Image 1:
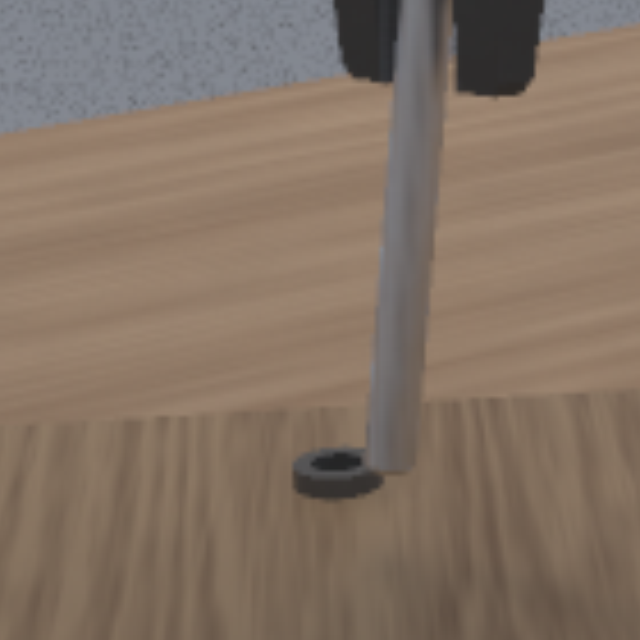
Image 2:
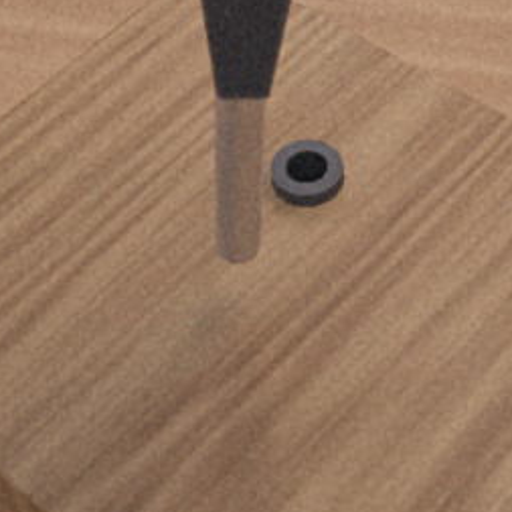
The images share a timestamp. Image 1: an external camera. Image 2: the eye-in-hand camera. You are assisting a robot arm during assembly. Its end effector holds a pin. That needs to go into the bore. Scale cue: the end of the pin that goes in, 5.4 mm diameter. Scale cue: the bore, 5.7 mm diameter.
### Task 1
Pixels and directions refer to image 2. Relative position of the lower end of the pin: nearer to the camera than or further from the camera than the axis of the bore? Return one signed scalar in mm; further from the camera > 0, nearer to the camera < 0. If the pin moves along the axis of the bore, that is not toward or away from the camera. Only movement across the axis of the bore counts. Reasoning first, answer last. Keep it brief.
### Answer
Image 2: bottom at (237, 248), bore at (306, 166)
Image 1: bottom at (389, 469), bore at (337, 462)
Let g be the gap along the axis, d the offset away from image 2's camera, and s the offset to the right in image 2
s ≈ -10.0 mm
In image 2 it looks -9.1 mm out along the axis: 0.66 g + 0.75 d + 0.03 s = -9.1
In image 1 it looks -1.1 mm out along the axis: 0.94 g + 0.24 d + 0.26 s = -1.1
Solving: g = 5.9 mm, d = -16.9 mm
Answer: -16.9

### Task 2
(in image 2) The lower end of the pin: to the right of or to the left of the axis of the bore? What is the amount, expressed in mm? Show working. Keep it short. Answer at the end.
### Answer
Bottom at (237, 248), bore at (306, 166)
Gap along the axis ≈ 5.8 mm
Pushed straight in, it lands at (242, 277)
Its miss has a component of 78.3 px to the left
Scale that way ≈ 7.8 px/mm
Offset = 78.3 / 7.8 = 10.0 mm
Answer: 10.0 mm left

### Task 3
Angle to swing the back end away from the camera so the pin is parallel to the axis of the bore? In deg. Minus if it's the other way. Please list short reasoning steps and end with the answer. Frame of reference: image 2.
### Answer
If it were straight, the pin would be seen about 38° from end-on
It's seen about 34° from end-on
Its back end leans 38 - 34 = 4° nearer to the camera, so its bottom points further from the camera
Answer: 4

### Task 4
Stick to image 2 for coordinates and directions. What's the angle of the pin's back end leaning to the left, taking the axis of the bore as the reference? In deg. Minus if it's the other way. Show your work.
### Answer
Bottom at (237, 248)
20 mm back along its center line: (239, 145)
If it were straight, that would be at (218, 138)
The difference has a component of 19.5 px to the right
At about 9.06 px/mm, that's 19.5 / 9.06 = 2.2 mm
Its back end leans asin(2.2 / 20) = 6° that way, so its bottom points to the left
Answer: -6
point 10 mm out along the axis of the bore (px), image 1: (332, 375)
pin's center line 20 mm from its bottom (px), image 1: (404, 283)
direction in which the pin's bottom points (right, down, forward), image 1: [-0.10, 0.97, 0.23]
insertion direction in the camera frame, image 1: [0.02, 0.96, 0.27]
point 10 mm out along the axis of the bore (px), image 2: (301, 115)
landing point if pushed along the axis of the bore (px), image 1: (392, 522)
